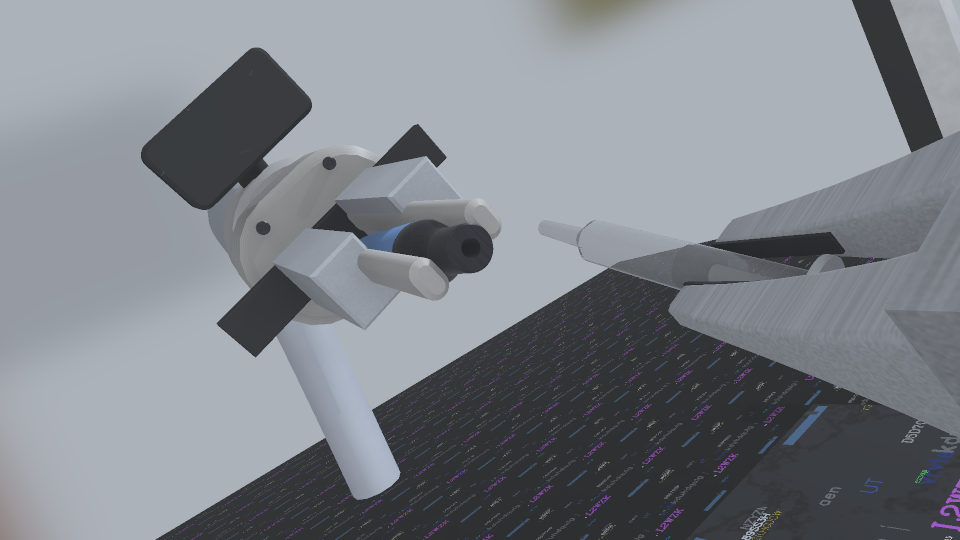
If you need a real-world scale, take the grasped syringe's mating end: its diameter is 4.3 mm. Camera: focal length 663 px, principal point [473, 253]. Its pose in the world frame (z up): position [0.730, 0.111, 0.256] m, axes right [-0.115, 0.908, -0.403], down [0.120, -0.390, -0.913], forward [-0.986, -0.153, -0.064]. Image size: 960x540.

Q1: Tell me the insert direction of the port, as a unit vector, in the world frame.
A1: [-0.86, -0.51, 0.05]

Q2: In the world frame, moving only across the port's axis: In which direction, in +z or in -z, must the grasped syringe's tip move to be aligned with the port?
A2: +z

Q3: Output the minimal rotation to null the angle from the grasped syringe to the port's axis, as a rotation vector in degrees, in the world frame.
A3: [10, -17, -7]

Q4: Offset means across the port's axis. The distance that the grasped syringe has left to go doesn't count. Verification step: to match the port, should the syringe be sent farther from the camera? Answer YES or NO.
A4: NO

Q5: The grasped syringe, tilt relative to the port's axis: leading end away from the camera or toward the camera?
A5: toward

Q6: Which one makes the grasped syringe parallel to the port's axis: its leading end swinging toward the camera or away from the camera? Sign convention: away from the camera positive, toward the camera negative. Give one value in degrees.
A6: 12.0
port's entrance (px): [470, 247]
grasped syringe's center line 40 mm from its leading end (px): [692, 268]
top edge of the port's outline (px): [469, 237]
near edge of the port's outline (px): [461, 249]
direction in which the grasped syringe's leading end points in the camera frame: [-0.59, -0.22, 0.78]
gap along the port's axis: 3 mm
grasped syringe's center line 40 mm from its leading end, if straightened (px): [656, 207]
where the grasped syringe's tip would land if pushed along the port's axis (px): [537, 228]
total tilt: 20.8°
